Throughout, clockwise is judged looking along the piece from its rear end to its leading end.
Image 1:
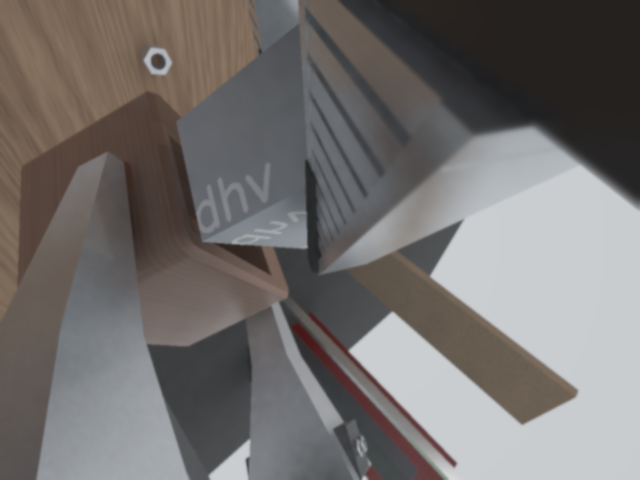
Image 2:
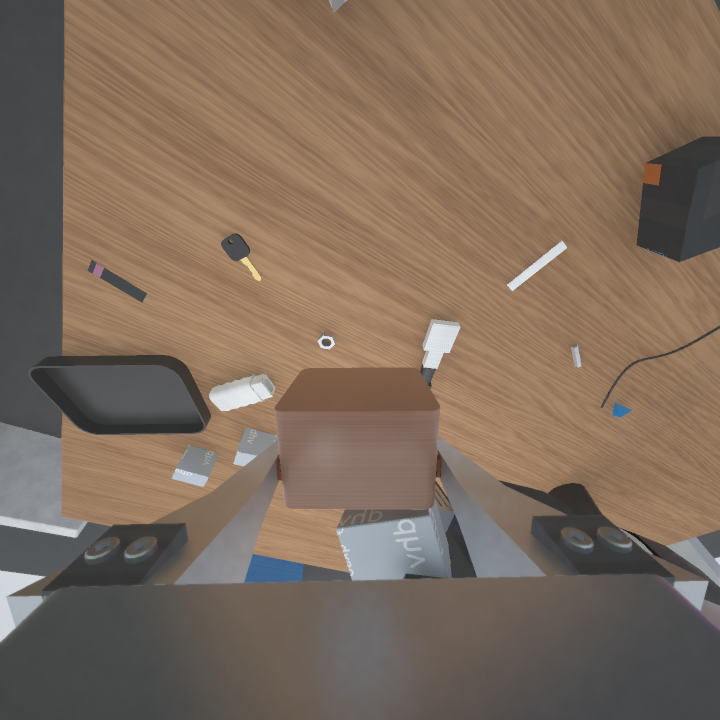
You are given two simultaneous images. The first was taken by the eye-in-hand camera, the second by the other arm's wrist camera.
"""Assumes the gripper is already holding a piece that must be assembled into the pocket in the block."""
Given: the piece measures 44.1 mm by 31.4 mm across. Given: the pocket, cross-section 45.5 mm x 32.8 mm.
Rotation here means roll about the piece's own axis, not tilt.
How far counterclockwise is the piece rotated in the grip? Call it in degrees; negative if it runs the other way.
22
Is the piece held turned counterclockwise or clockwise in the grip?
counterclockwise
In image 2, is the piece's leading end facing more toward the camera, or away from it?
toward
